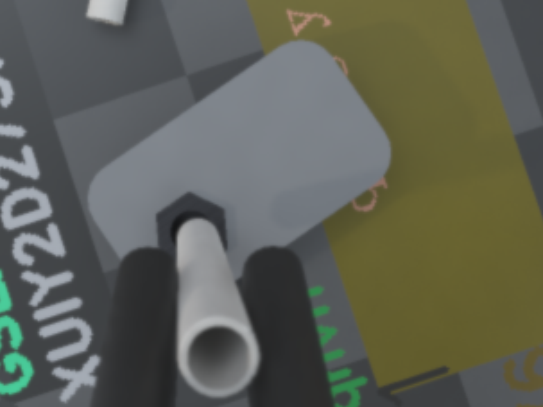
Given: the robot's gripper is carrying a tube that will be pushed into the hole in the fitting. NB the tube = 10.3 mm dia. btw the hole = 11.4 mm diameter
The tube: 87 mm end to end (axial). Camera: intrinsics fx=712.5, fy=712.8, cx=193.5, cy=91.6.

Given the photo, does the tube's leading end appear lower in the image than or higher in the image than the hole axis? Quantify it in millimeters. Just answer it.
higher, 0.1 mm
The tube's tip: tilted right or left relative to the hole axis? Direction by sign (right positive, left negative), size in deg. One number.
-2.6
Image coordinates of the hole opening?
[191, 232]
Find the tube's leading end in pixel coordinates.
[198, 239]
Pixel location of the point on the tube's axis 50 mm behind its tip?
[206, 288]
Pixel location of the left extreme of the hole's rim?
[170, 232]
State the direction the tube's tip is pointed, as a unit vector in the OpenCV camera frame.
[-0.02, 0.03, 1.00]
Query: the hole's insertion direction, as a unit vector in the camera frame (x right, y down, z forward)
[0.02, 0.03, 1.00]
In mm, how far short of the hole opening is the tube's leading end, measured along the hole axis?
Unclear when looking along the axis: roughly 6 to 26 mm. A look from the side would help.
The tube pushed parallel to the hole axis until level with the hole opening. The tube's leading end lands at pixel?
[198, 231]
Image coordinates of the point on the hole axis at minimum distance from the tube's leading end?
[190, 239]
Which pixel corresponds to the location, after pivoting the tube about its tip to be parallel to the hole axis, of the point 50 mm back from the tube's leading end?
[193, 289]
